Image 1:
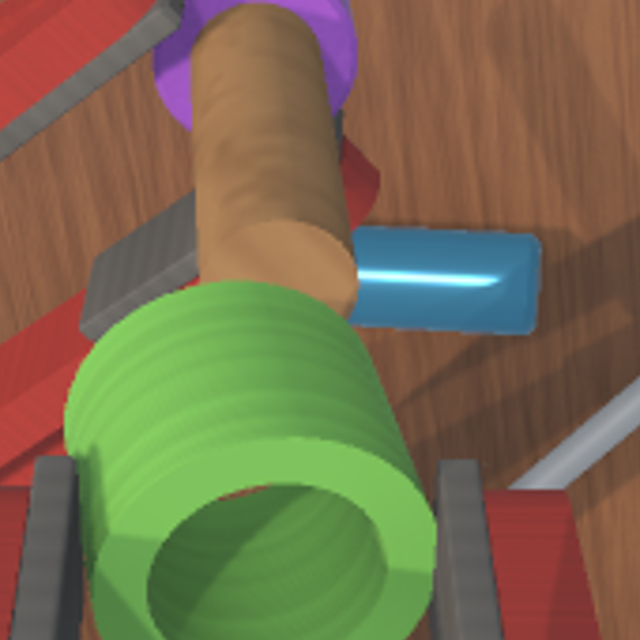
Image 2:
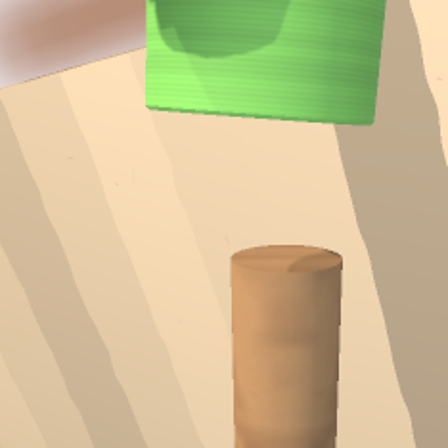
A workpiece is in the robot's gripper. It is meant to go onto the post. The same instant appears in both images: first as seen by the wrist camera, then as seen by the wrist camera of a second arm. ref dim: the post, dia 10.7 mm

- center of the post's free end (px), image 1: (279, 289)
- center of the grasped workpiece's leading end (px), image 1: (222, 414)
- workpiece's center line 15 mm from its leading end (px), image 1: (264, 568)
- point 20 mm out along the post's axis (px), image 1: (299, 475)
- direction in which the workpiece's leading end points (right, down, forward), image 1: [-0.18, -0.59, 0.79]
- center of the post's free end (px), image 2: (286, 258)
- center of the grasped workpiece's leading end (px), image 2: (260, 117)
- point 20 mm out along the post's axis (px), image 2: (288, 24)
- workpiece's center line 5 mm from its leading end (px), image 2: (263, 53)
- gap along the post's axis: 13.0 mm
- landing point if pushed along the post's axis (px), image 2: (260, 267)
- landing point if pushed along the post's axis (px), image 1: (215, 298)

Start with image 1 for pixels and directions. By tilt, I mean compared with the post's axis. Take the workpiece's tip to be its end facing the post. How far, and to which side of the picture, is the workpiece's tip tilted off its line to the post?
7° to the left

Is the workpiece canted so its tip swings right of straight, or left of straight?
Left

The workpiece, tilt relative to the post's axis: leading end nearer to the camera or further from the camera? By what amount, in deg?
further, 1°

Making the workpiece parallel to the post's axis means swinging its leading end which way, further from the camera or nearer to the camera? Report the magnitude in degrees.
nearer, 1°

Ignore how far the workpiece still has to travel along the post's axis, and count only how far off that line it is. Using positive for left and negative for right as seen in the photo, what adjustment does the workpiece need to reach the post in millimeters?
-4.3 mm

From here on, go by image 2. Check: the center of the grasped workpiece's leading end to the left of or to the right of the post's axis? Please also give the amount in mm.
left, 2.4 mm
